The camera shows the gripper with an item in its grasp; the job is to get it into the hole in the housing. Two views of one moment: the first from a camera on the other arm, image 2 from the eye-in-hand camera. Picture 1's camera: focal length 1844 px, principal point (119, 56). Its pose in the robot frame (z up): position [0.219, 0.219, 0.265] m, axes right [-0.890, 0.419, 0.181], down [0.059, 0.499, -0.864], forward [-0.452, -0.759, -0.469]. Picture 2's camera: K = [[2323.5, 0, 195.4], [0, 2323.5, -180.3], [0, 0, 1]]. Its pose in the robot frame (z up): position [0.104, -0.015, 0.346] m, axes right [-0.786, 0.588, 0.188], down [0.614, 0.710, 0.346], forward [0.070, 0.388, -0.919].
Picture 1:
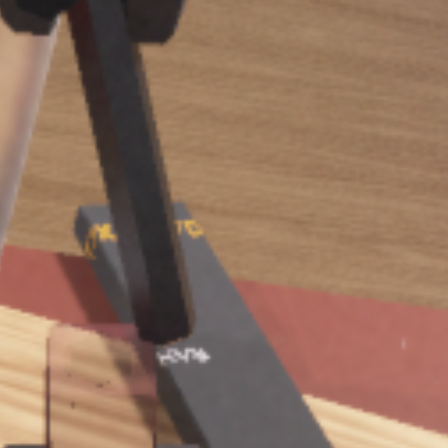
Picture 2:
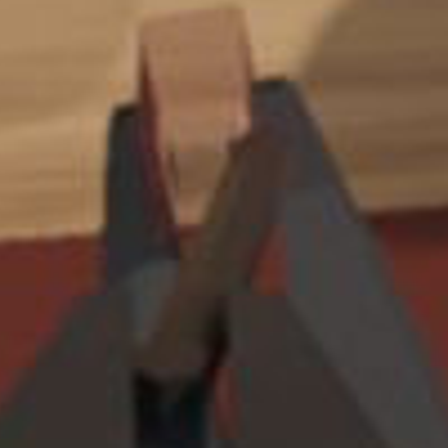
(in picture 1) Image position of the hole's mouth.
(101, 358)

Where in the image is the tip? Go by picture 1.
(168, 332)

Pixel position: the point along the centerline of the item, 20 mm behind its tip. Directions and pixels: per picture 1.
(129, 152)

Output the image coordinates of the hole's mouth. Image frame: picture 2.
(202, 180)

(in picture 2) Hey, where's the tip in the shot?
(266, 151)

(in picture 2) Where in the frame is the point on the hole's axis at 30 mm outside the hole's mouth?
(207, 370)

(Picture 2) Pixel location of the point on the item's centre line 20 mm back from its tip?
(226, 252)

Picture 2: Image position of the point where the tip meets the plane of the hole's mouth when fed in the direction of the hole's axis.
(266, 144)

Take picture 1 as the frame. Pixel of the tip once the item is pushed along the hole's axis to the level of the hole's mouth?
(168, 342)

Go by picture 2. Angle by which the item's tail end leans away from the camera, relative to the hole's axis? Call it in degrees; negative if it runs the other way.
-5

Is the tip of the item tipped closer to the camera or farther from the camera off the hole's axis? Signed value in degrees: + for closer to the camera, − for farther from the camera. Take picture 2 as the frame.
-5

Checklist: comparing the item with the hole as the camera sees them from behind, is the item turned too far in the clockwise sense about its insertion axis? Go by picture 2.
Yes

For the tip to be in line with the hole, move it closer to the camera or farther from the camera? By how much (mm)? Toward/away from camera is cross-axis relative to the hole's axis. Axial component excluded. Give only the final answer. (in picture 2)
4 mm farther
